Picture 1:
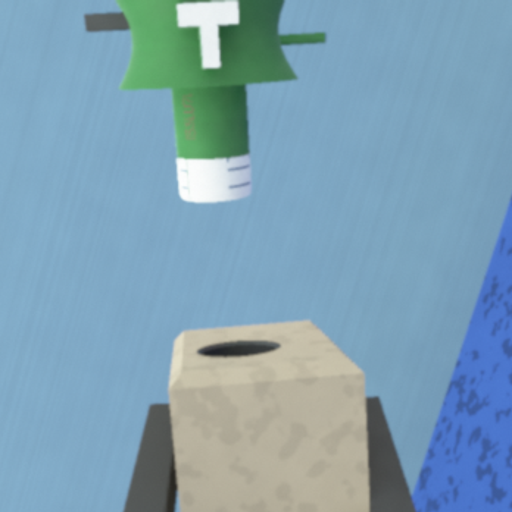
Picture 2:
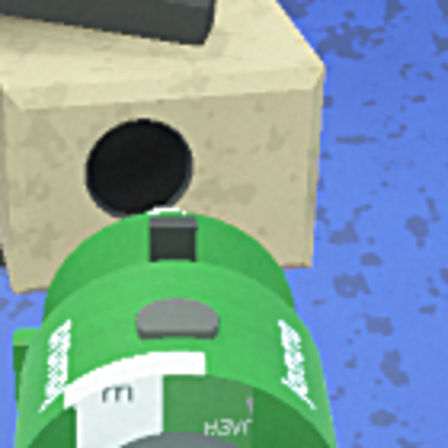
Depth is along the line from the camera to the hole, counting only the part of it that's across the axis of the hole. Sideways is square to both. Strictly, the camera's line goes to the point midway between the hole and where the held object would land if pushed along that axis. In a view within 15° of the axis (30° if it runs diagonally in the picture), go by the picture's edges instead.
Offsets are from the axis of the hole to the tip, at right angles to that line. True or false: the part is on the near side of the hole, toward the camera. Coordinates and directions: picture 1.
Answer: True
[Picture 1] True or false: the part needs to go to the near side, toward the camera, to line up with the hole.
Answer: False
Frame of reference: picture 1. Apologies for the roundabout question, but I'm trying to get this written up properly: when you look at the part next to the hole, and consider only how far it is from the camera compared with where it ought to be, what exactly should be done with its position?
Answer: Move it farther from the camera
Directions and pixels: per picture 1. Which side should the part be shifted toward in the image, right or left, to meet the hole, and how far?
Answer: Right, 2 mm
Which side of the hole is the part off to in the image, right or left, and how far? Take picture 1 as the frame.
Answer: Left, 2 mm
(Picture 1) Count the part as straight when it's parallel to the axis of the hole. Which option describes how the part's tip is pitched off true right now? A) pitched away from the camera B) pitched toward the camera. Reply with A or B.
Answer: A
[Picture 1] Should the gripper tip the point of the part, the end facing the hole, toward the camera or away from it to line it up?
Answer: Toward the camera
